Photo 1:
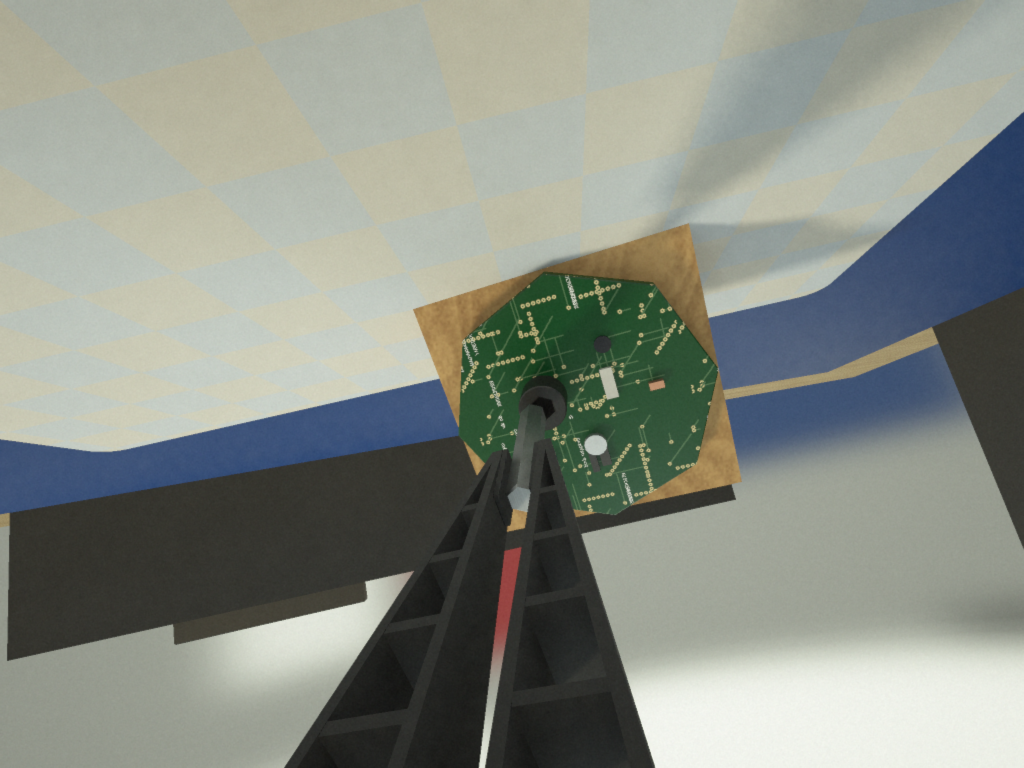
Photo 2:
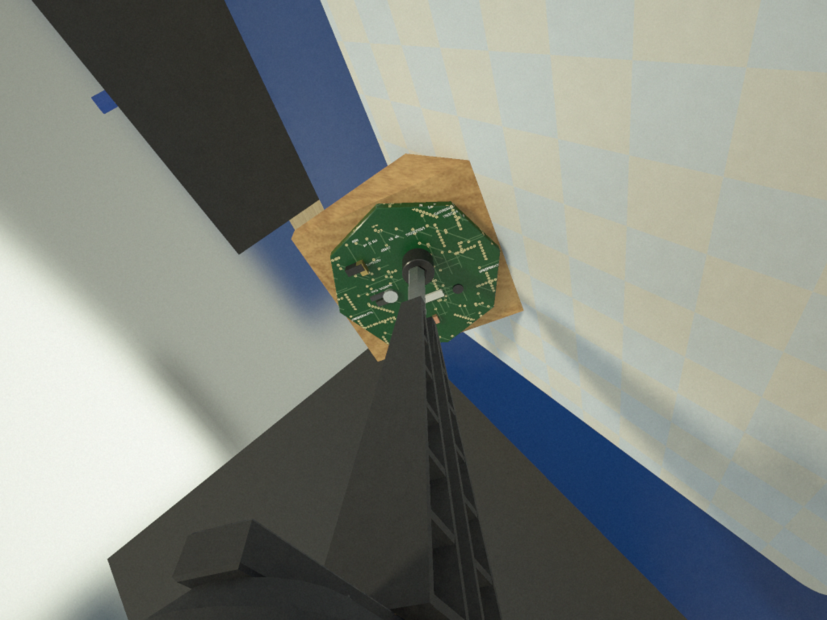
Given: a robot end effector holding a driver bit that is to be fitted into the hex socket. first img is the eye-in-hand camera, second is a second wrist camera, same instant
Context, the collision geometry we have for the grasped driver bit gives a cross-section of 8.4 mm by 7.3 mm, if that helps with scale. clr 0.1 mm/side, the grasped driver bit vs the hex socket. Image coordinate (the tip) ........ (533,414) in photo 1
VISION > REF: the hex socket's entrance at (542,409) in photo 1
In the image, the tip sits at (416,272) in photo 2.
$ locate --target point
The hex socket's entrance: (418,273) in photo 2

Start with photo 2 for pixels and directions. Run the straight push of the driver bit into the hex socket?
Not yet. Shift the driver bit 1.0 mm right and 2.7 mm away from the camera. Then push it straight in.
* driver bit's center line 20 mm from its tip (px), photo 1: (529,443)
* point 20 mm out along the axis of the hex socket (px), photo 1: (538,434)
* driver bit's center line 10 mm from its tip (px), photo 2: (416,284)
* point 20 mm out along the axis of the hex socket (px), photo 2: (419,297)
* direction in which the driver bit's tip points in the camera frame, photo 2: [-0.01, -0.65, 0.76]
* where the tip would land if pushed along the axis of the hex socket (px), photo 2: (416,269)
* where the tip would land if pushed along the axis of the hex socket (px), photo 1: (534,410)

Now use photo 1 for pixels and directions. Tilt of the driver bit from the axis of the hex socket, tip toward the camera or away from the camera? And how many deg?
toward, 1°

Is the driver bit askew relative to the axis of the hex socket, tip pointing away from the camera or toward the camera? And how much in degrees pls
toward, 1°
